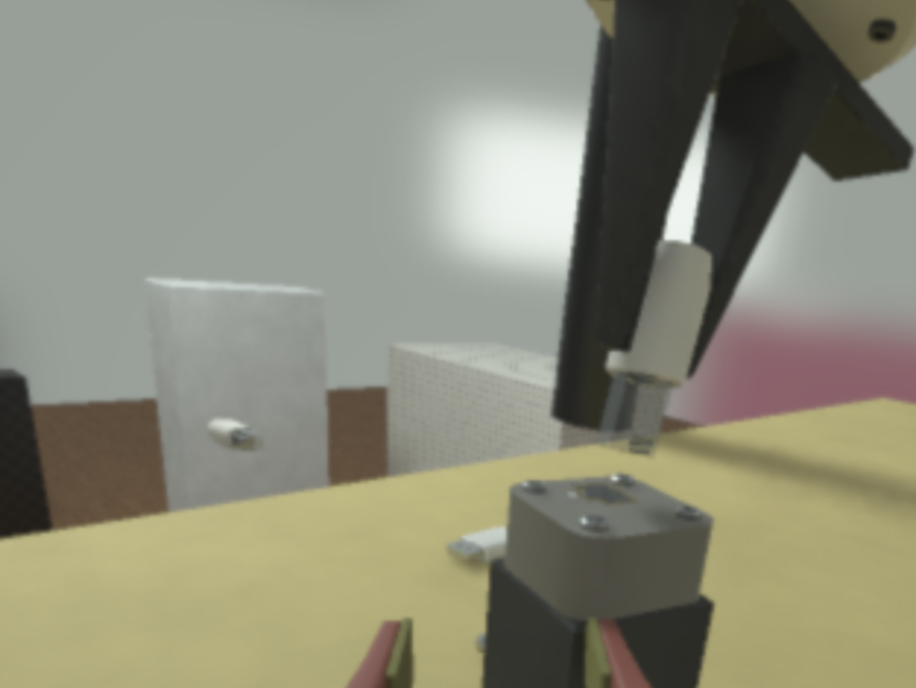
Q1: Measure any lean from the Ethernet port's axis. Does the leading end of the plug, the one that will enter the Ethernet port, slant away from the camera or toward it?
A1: toward

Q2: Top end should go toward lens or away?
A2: toward

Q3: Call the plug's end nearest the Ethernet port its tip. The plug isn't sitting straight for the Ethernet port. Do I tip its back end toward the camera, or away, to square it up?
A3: Toward

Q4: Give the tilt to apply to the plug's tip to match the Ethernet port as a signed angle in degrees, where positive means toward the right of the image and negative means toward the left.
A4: +7°

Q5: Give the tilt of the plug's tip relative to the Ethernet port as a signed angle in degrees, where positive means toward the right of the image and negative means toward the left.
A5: -7°

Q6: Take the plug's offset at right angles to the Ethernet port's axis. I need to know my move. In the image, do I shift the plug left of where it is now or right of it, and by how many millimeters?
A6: Left of it, 3 mm

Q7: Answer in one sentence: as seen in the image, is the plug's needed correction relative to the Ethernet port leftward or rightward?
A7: Its needed correction is leftward.

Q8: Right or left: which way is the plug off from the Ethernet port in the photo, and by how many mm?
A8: Right, 3 mm
